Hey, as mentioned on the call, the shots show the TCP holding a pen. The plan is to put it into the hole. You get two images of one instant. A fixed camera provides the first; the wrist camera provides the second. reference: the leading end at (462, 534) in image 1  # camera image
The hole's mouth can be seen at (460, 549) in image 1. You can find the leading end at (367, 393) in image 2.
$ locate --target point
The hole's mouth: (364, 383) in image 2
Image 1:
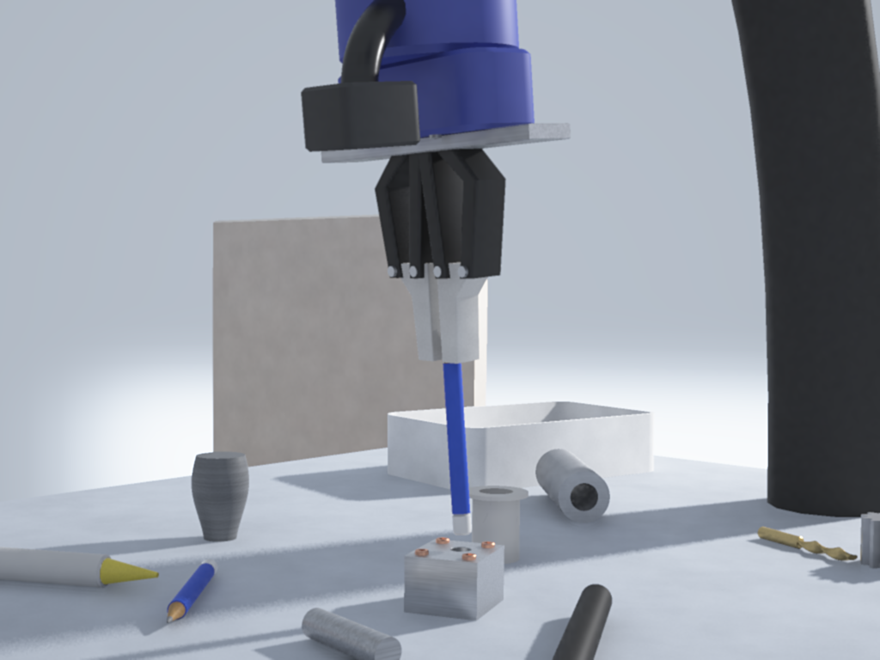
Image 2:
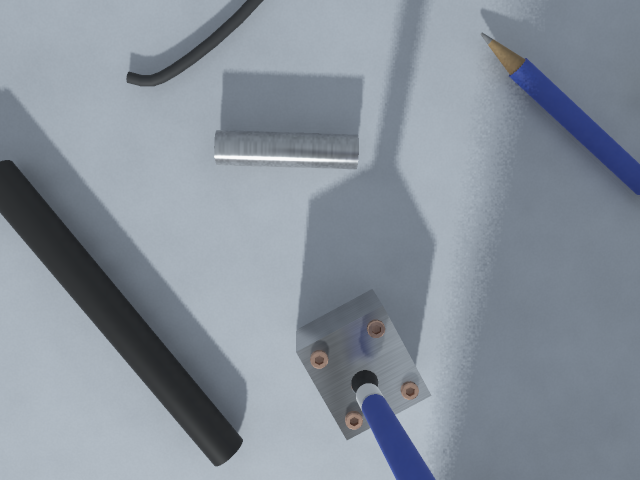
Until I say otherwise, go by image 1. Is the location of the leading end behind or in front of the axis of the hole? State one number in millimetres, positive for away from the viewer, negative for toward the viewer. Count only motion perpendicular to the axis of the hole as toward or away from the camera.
0.5
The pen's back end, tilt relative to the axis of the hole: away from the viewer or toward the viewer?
away
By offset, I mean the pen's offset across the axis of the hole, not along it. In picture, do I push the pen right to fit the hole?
No
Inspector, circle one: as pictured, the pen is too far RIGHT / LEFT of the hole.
Right
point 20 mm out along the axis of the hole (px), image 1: (461, 502)
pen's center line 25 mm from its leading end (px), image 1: (458, 474)
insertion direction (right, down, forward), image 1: [-0.01, 1.00, 0.04]
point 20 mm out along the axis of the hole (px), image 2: (373, 411)
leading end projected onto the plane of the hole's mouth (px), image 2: (364, 385)
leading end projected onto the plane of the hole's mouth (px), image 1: (462, 549)
